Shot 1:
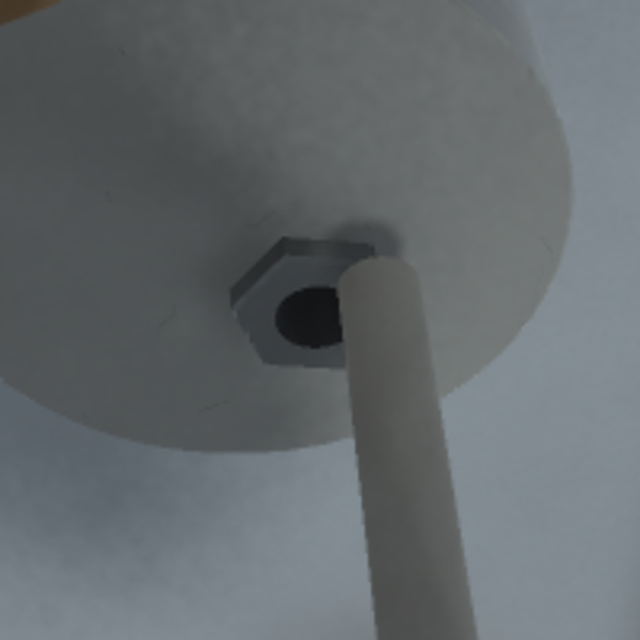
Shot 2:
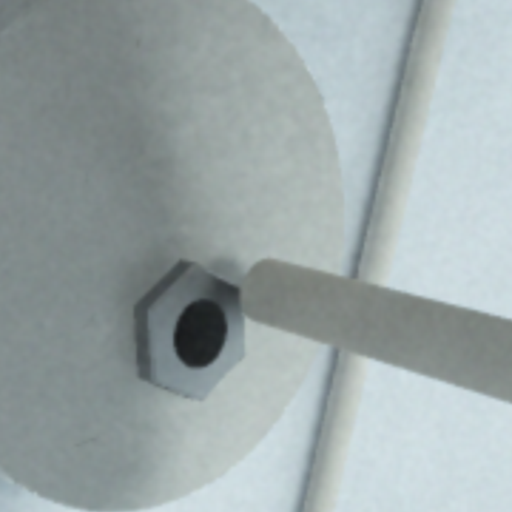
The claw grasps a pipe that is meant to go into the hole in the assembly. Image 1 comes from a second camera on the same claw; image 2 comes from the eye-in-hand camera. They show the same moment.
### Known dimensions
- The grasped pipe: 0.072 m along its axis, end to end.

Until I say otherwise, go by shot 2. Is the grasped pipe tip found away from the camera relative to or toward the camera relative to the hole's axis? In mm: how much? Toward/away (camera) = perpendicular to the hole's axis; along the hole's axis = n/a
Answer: Away, 5.1 mm
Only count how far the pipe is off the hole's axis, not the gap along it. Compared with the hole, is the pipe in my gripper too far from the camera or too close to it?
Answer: It's too far from the camera.
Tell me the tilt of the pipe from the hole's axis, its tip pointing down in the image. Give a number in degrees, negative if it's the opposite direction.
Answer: -4
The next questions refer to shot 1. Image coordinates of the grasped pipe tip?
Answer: (378, 285)
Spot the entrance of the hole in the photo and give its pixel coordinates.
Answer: (317, 317)
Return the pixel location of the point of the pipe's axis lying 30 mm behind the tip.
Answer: (421, 595)
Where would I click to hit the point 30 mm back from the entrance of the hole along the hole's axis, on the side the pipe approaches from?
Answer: (344, 601)
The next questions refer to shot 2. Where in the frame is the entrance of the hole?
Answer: (200, 334)
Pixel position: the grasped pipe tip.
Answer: (264, 290)
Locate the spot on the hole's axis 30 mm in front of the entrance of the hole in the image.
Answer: (432, 389)
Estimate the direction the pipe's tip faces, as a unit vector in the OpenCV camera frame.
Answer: [-0.59, -0.29, 0.76]
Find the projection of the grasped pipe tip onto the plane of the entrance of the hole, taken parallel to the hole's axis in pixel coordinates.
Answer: (247, 287)
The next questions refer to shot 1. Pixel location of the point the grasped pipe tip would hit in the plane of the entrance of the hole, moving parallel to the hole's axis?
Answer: (375, 264)
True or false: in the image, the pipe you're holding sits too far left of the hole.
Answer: False
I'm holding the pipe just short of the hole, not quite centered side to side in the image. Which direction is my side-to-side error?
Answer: Rightward.
